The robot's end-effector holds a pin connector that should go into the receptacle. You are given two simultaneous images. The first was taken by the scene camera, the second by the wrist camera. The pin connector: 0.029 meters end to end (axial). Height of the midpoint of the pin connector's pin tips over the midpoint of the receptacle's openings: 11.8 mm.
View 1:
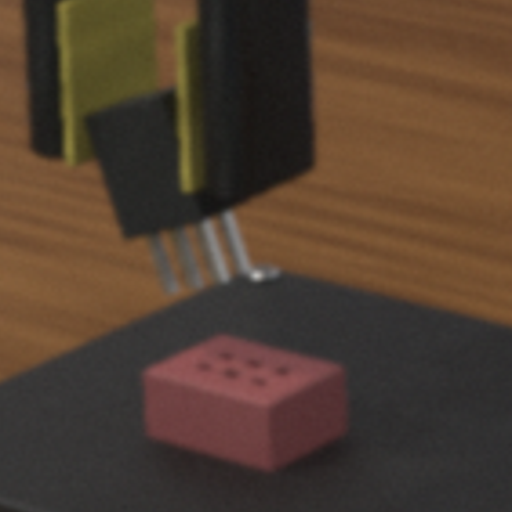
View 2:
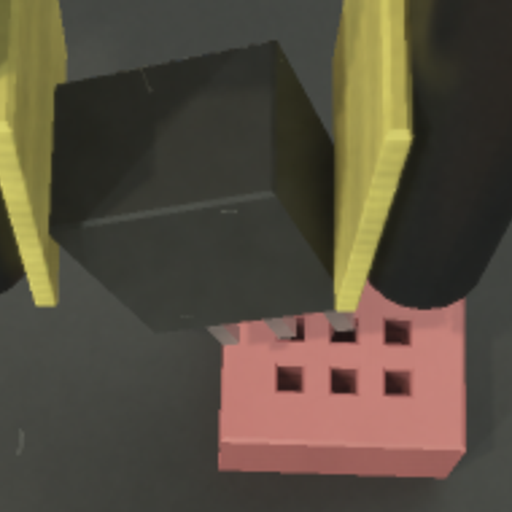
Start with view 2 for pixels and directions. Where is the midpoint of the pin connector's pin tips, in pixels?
(287, 301)
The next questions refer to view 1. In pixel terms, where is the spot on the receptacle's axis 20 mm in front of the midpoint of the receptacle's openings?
(238, 238)
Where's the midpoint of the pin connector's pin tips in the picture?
(207, 282)
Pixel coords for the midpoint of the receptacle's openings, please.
(244, 367)
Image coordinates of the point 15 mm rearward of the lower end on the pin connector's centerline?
(175, 185)
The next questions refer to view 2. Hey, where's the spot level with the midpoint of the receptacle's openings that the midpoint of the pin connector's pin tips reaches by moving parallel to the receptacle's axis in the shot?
(278, 349)
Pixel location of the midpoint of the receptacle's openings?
(345, 354)
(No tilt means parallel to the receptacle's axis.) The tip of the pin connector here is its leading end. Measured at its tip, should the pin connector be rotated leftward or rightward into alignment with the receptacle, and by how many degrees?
Leftward, 21.0°
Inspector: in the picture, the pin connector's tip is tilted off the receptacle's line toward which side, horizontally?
Right
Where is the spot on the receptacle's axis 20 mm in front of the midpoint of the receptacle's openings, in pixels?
(373, 267)
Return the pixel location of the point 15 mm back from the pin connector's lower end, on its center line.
(228, 226)
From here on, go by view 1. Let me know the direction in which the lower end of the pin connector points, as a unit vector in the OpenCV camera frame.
[0.31, 0.95, -0.04]
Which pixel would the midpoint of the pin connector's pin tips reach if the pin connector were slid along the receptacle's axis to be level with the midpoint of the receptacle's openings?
(211, 358)
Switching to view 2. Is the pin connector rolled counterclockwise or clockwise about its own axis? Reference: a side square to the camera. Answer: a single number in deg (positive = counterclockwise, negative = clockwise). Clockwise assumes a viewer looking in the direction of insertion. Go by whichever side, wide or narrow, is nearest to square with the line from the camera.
-34.7
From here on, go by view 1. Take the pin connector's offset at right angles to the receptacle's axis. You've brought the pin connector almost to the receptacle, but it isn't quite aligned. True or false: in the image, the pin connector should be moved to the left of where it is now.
False
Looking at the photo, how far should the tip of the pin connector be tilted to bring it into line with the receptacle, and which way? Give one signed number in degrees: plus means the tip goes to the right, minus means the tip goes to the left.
-16.1°
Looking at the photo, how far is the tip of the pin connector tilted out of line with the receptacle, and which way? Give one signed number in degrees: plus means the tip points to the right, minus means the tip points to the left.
16.1°
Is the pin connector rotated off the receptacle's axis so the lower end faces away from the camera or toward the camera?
toward
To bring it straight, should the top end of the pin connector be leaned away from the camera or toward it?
Lean it 14.4 degrees toward the camera.
